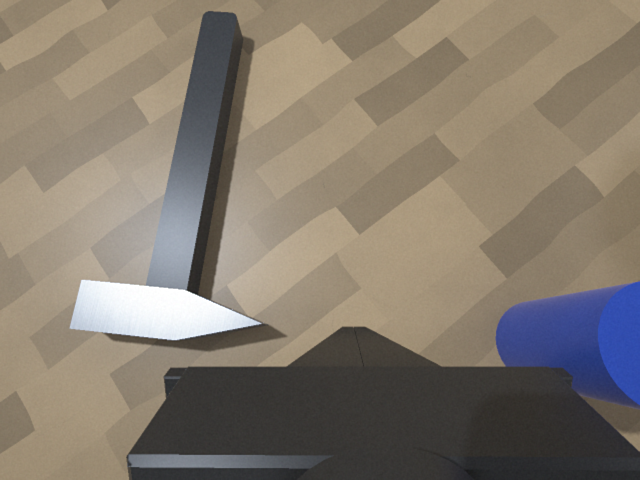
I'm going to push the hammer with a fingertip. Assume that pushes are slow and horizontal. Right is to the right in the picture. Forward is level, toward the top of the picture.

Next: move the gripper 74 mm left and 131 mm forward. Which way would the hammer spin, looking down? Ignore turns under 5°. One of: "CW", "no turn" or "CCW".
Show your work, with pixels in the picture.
The push goes from [353, 332] to [204, 72].
In the picture, it goes mostly up.
The center of mass is at [164, 292].
The push's line passes right of the center of mass.
Pushing up, right of the center of mass, turns it counterclockwise.
Answer: CCW

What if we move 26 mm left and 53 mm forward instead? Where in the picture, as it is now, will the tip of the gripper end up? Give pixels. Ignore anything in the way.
[296, 214]

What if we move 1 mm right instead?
[356, 332]

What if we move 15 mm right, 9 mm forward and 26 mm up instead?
[398, 305]
